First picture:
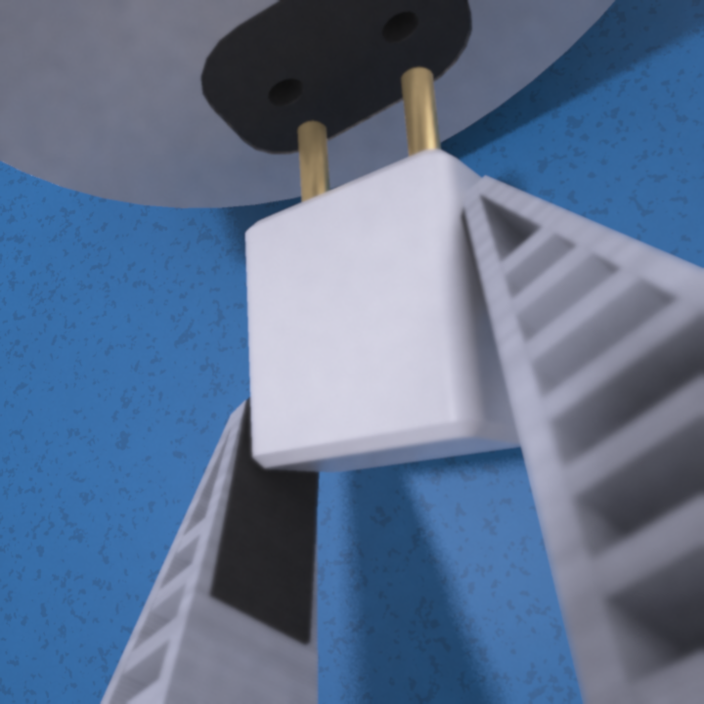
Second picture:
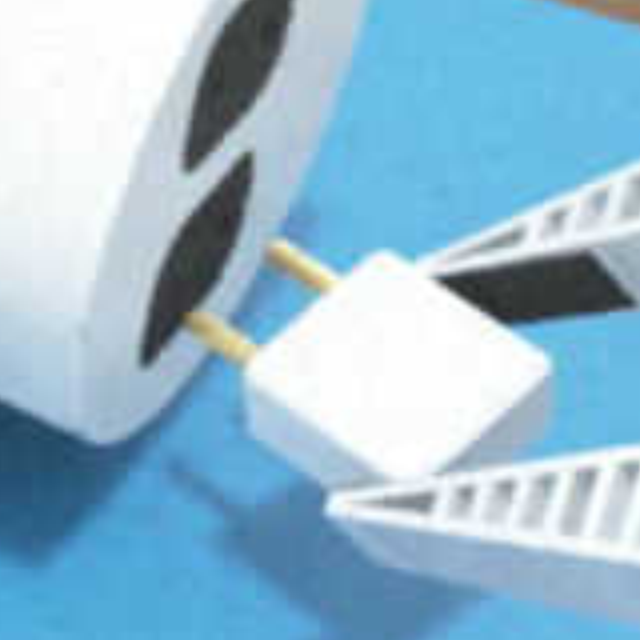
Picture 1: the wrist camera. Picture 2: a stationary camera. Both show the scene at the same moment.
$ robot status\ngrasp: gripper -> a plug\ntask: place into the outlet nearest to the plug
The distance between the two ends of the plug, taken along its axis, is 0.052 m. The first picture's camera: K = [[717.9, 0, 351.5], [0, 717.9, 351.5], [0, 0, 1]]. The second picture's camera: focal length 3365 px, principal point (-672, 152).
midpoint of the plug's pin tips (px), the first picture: (361, 102)
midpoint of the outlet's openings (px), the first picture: (342, 60)
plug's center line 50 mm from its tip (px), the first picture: (389, 442)
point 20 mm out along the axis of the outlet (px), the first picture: (390, 170)
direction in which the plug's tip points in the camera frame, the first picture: [-0.07, -0.96, 0.25]
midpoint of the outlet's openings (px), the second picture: (198, 258)
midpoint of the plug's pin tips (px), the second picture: (232, 283)
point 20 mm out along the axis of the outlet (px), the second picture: (310, 307)
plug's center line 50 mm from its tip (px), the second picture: (475, 450)
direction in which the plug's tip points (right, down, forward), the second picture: [-0.59, -0.50, 0.63]
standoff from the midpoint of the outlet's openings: 6.5 mm
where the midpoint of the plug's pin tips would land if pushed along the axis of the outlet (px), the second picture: (196, 267)
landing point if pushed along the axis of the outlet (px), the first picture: (346, 68)
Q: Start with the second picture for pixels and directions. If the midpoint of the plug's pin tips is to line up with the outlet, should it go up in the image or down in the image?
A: up
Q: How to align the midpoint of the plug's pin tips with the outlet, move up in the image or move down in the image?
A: up
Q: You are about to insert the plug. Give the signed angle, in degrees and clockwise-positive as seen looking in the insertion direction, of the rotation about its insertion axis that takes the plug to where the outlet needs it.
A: +18°
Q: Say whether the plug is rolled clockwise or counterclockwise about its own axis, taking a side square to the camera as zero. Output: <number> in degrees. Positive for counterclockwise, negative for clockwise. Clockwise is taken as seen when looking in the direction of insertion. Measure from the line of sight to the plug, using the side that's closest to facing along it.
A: -28
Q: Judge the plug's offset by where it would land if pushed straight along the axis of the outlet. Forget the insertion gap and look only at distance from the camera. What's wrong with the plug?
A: Too far from the camera.
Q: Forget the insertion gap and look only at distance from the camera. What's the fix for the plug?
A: Move it toward the camera.
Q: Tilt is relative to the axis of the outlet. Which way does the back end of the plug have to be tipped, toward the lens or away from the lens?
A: Away from the lens
